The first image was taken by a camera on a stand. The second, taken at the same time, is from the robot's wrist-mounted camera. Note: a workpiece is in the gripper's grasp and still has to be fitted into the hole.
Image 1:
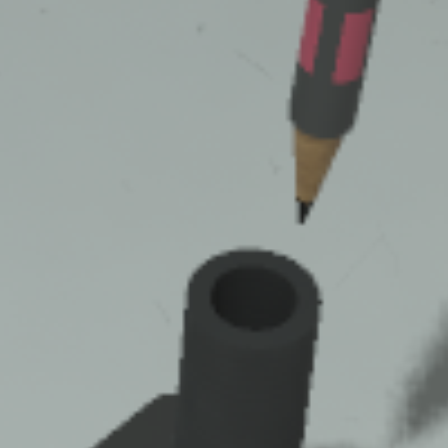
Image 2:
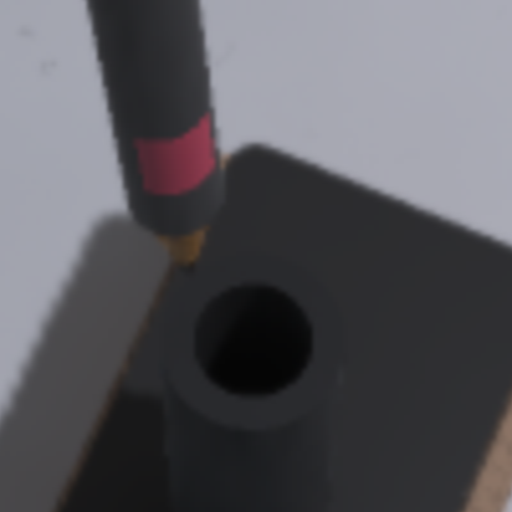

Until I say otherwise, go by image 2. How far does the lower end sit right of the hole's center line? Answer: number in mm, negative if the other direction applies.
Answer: -5
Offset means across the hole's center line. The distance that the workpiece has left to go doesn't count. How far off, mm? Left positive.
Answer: 5 mm
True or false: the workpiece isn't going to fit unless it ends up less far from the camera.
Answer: True
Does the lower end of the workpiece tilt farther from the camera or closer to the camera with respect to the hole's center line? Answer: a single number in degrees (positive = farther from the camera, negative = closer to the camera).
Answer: -2
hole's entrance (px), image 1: [254, 298]
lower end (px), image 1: [301, 221]
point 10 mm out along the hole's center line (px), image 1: [260, 236]
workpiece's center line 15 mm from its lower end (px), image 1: [320, 123]
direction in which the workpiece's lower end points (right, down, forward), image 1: [-0.13, 0.70, 0.70]
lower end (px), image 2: [187, 269]
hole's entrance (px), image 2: [253, 340]
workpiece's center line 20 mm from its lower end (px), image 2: [171, 172]
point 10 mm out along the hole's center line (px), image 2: [254, 301]
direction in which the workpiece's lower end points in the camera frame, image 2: [-0.01, 0.39, 0.92]
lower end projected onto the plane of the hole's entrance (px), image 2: [188, 303]
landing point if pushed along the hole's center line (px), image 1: [295, 273]
